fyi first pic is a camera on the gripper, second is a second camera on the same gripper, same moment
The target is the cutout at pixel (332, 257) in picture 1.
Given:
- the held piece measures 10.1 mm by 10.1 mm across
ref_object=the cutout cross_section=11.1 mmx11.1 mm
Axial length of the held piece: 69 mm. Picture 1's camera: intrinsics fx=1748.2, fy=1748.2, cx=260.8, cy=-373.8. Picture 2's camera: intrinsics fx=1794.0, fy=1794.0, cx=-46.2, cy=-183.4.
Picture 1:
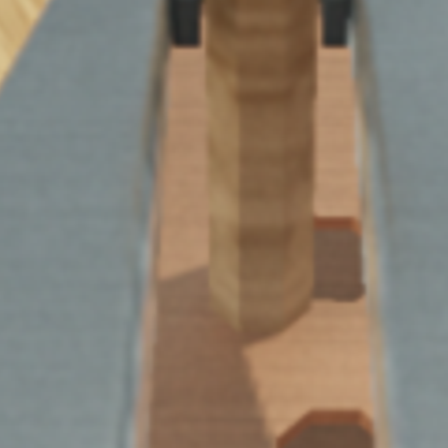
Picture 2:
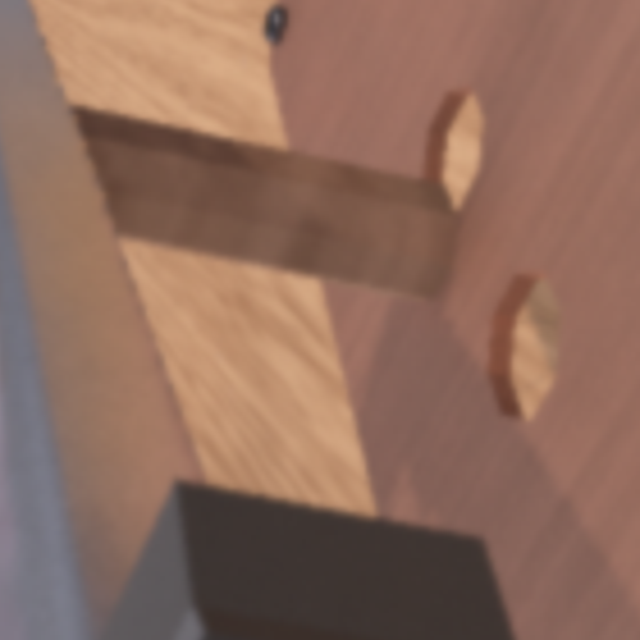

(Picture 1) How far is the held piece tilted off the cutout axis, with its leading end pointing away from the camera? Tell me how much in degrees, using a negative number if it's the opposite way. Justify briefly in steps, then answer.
If it were straight, the held piece would be seen about 41° from end-on
It's seen about 41° from end-on
Its back end leans 41 - 41 = 0°
Final answer: 0

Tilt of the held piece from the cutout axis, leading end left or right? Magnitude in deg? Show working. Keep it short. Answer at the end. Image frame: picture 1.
Leading end at (261, 291)
30 mm back along its center line: (261, 63)
If it were straight, that would be at (261, 63)
The difference has a component of 0.0 px right
At about 10.81 px/mm, that's 0.0 / 10.81 = 0.0 mm
Its back end leans asin(0.0 / 30) = 0° that way
Final answer: 0°

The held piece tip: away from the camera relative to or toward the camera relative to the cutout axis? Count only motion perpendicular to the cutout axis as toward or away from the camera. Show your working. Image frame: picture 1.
Picture 1: leading end at (261, 291), cutout at (332, 257)
Picture 2: leading end at (430, 242), cutout at (451, 149)
Let g be the gap along the axis, d the offset away from picture 1's camera, and s the offset to the right in picture 1
s ≈ -7.2 mm
In picture 1 it looks -3.5 mm out along the axis: 0.67 g + 0.74 d + 0.02 s = -3.5
In picture 2 it looks 0.3 mm out along the axis: 0.91 g + 0.33 d - 0.24 s = 0.3
Solving: g = 0.1 mm, d = -4.6 mm
Final answer: Toward

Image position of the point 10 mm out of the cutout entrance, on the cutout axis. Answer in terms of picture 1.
(334, 186)

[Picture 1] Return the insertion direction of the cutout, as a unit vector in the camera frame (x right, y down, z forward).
[0.00, 0.88, 0.47]

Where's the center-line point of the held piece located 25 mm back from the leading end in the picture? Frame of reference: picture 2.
(164, 186)

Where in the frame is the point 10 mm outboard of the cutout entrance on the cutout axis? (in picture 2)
(347, 126)

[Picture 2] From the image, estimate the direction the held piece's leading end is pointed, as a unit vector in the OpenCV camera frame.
[0.97, 0.23, 0.12]

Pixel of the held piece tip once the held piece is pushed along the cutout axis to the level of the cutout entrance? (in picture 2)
(432, 243)

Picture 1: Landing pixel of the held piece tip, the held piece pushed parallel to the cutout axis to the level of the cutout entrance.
(261, 292)
